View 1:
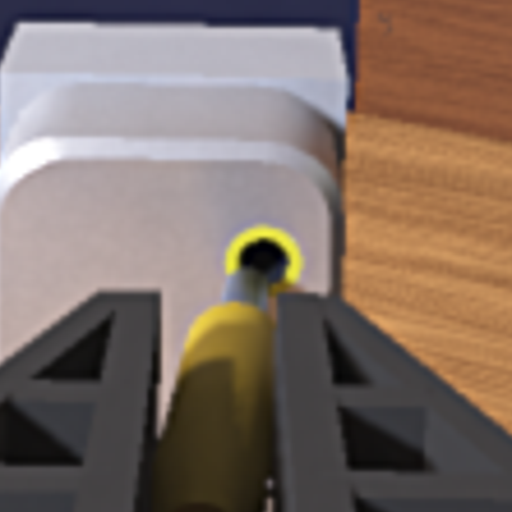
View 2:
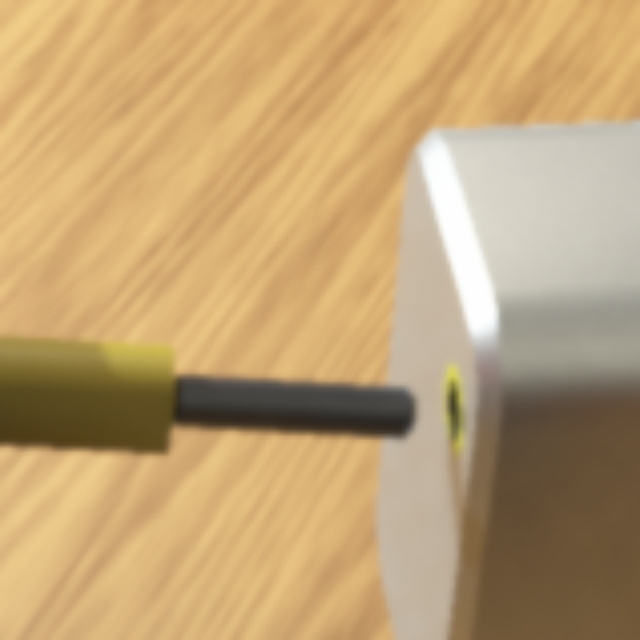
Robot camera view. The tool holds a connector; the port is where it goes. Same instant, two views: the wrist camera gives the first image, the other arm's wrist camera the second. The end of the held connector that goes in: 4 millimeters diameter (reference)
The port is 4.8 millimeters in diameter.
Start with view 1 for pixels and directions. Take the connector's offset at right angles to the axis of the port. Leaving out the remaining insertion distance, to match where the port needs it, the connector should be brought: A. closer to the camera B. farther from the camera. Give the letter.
A
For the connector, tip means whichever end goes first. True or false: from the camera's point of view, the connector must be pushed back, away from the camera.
False
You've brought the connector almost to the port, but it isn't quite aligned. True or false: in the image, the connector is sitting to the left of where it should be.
True
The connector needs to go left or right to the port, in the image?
Right
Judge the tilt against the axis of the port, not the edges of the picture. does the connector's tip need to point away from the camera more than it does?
no
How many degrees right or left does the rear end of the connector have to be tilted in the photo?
3.3° right.
